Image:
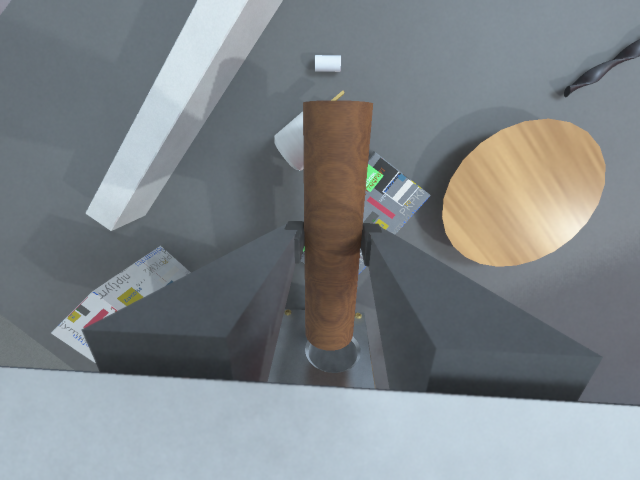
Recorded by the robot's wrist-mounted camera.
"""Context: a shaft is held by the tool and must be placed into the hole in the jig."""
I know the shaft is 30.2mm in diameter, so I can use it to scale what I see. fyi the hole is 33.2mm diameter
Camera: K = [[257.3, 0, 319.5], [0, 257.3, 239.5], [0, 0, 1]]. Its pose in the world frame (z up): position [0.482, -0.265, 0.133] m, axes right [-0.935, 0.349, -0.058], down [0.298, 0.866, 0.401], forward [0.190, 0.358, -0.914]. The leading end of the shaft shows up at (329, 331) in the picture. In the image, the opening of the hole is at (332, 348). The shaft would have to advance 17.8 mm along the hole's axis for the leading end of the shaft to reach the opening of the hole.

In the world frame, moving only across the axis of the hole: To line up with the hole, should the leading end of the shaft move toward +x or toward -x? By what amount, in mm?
-x, 2.7 mm

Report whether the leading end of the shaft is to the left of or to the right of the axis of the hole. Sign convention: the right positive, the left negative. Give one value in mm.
-2.8

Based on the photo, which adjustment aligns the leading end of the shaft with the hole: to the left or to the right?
right
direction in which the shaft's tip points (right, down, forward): [-0.02, 0.91, 0.40]
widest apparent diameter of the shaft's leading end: 48 px
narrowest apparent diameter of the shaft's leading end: 35 px

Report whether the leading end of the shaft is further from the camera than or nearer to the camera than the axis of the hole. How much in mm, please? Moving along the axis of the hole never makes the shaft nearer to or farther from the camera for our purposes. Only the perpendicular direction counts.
nearer, 3.4 mm

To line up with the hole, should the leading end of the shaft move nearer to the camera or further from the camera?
further

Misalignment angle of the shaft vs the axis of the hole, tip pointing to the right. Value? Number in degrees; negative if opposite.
0

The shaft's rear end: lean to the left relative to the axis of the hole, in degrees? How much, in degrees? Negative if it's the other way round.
0

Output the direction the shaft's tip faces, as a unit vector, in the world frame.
[0.36, 0.93, 0.00]
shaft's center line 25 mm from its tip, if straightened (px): (330, 299)
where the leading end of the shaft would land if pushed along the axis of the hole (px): (328, 352)

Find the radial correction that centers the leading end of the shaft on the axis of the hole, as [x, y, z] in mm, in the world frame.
[-2.7, 1.0, -3.3]
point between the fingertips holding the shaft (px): (332, 233)

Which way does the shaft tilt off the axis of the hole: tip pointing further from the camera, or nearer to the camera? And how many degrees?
0°
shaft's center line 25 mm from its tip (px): (330, 299)
